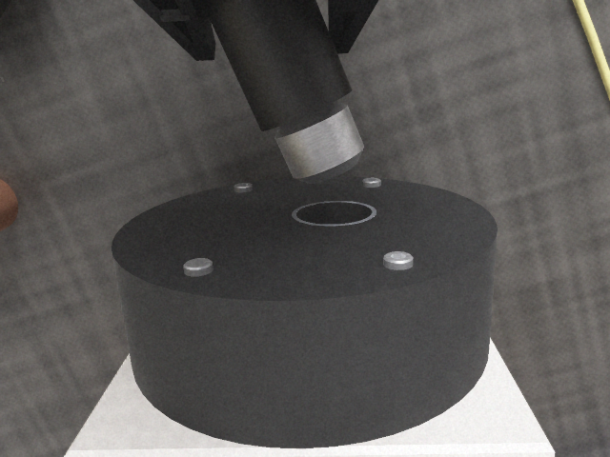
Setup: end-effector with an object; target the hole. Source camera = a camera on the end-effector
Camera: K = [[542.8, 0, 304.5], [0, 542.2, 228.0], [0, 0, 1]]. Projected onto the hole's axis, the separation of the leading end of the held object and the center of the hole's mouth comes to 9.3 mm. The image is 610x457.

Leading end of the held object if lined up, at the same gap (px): (332, 170)
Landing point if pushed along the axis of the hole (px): (334, 213)
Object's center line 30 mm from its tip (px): (273, 34)
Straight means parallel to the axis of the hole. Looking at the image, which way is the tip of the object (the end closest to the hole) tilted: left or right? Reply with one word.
right
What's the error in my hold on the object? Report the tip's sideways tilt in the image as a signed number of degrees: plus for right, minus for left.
21°
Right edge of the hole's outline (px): (371, 211)
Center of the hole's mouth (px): (334, 212)
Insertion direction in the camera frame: [0.05, 0.95, 0.32]
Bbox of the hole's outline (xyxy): [296, 202, 372, 224]
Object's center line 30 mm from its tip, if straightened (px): (327, 20)
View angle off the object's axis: 78°
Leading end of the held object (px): (332, 171)
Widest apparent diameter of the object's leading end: 54 px
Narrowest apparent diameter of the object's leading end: 11 px
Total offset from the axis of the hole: 0.9 mm
